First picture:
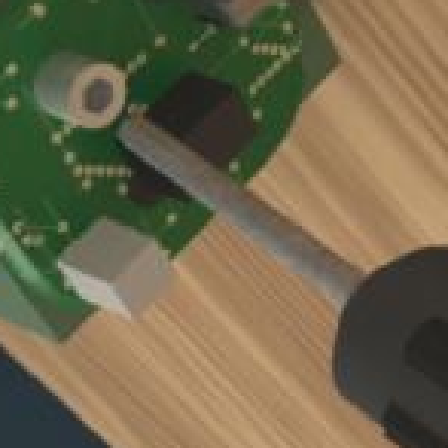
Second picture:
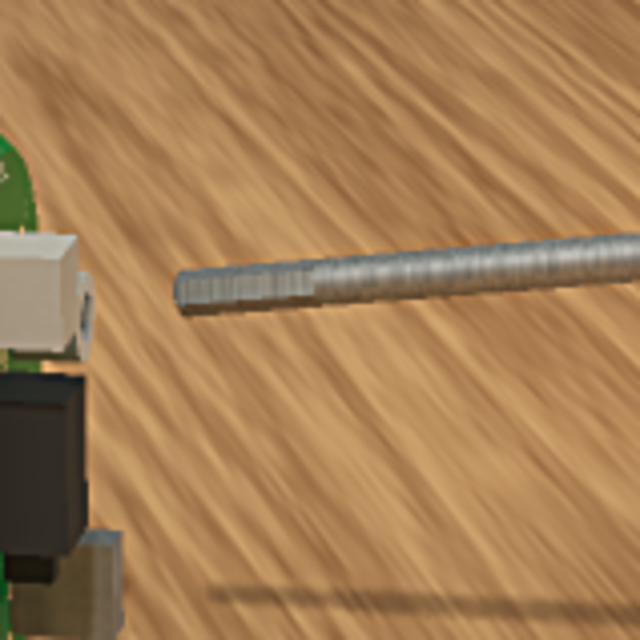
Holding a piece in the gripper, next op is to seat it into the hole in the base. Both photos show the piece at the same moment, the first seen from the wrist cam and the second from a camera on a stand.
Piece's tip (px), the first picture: (131, 128)
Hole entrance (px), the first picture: (98, 96)
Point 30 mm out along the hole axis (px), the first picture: (337, 184)
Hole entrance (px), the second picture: (86, 317)
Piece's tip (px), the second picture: (179, 294)
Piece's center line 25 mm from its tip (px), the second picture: (538, 265)
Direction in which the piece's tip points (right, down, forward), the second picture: [-0.91, 0.08, 0.41]
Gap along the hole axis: 6.5 mm
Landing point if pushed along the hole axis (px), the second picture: (85, 289)
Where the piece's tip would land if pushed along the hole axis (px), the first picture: (82, 110)

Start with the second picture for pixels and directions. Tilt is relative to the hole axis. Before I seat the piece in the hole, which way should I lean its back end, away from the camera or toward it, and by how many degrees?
Away from the camera, by 9 degrees.

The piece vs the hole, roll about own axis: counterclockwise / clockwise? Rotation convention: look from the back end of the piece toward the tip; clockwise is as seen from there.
Clockwise
